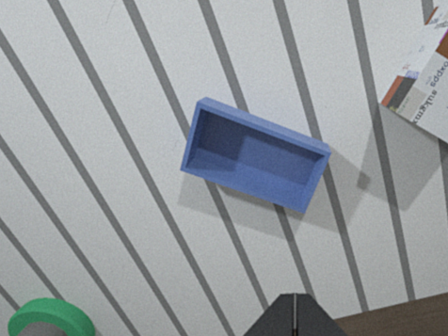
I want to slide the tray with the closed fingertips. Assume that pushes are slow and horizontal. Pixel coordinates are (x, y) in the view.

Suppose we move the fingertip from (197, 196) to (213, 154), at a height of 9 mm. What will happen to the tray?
It slides, and turns clockwise by about 20° (seen from above).
